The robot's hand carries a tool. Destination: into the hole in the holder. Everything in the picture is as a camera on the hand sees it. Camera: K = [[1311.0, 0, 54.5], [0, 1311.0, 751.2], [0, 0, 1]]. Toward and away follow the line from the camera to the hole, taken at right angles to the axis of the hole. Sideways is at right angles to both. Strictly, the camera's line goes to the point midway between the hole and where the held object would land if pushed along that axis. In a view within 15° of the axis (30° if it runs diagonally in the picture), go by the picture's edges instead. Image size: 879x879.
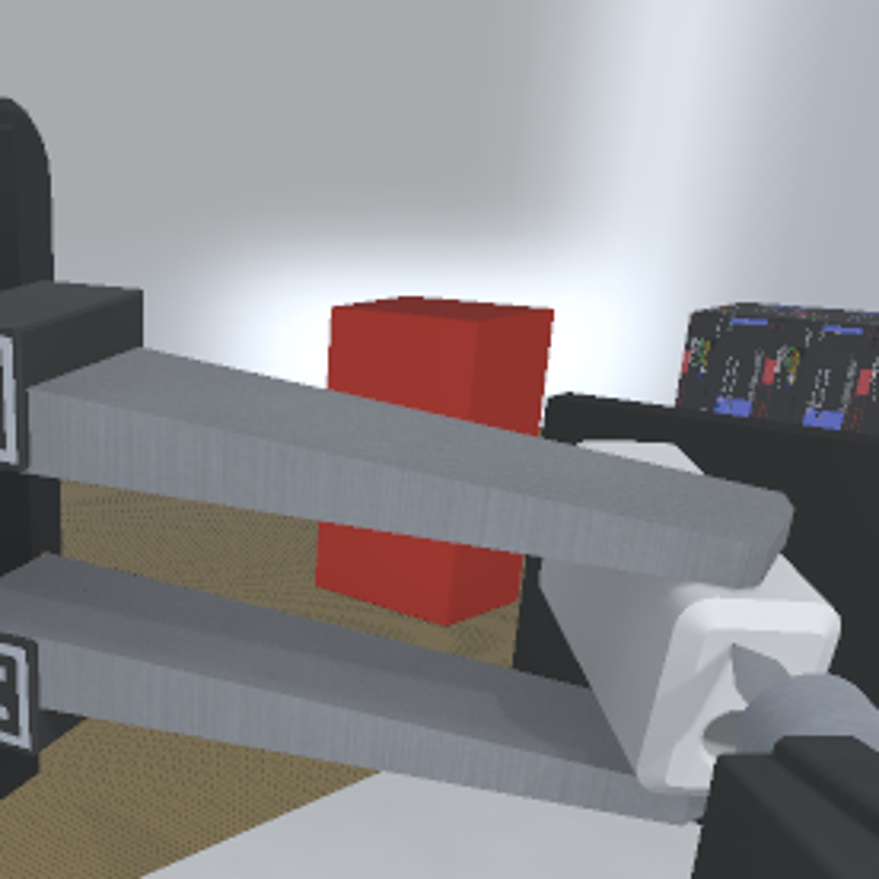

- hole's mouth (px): (733, 740)
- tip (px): (733, 646)
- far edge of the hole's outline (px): (747, 758)
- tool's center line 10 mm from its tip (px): (775, 698)
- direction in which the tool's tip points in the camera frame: [0.08, -0.51, 0.85]
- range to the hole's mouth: 14.3 cm

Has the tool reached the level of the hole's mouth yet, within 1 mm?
yes
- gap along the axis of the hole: 0 mm

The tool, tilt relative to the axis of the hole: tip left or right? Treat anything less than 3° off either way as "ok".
ok

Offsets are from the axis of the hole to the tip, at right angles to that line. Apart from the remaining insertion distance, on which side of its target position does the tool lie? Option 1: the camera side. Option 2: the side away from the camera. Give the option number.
1

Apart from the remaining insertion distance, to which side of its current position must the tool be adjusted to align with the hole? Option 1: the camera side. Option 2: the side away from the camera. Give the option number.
2
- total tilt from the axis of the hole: 2°
